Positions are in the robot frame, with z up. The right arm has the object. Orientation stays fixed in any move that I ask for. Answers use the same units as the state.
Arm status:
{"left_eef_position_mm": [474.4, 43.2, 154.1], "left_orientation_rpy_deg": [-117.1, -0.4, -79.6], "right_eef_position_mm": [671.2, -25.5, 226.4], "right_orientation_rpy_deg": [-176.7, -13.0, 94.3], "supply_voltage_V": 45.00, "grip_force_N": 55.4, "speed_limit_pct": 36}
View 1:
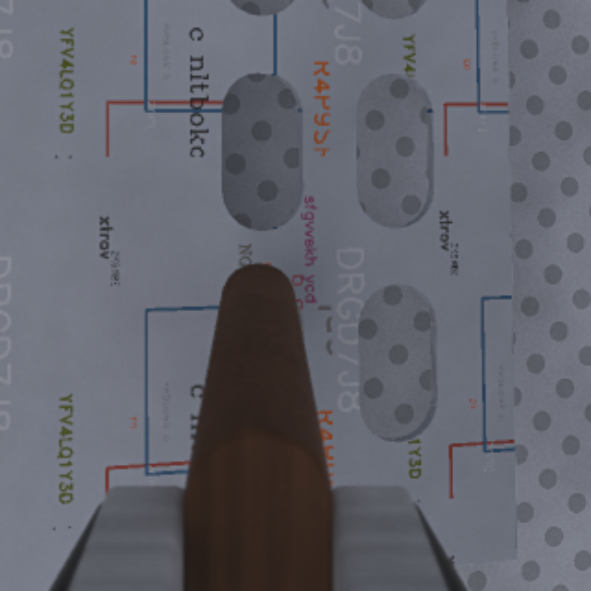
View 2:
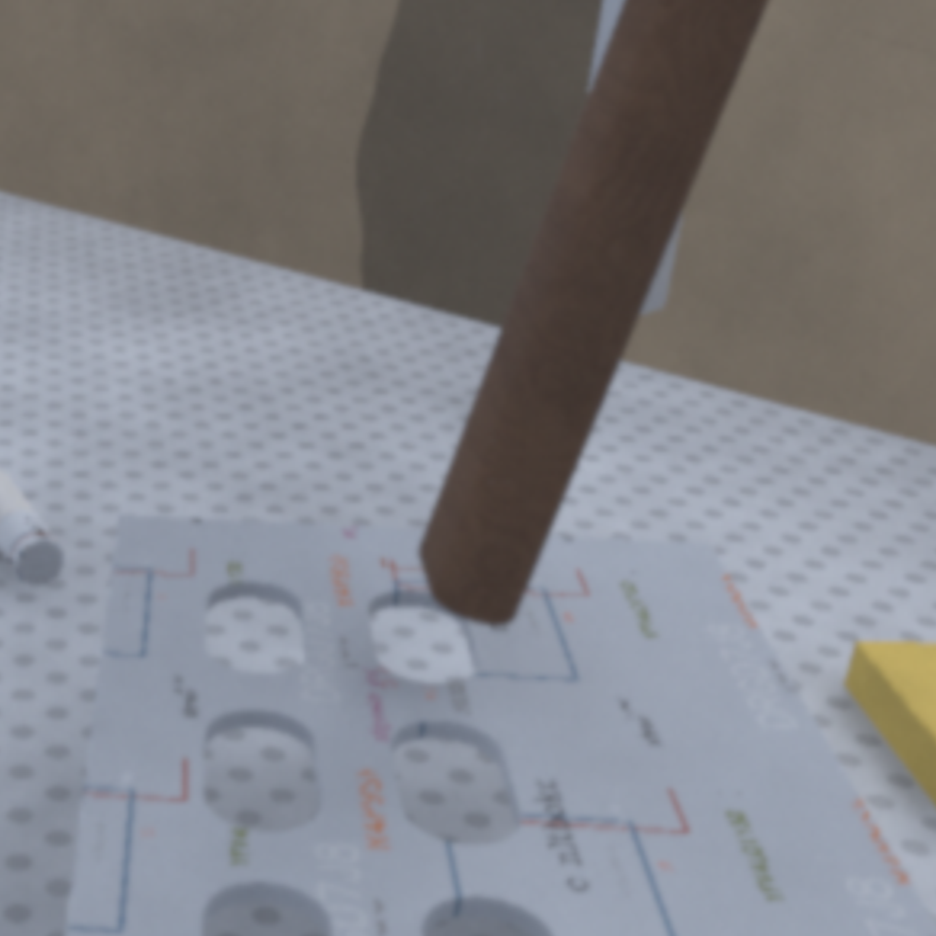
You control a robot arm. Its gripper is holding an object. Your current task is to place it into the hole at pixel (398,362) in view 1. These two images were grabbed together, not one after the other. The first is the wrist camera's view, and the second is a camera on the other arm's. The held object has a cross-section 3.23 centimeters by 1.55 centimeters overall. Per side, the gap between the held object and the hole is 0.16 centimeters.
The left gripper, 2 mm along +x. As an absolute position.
[476.4, 43.2, 154.1]
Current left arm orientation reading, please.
[-117.1, -0.4, -79.6]
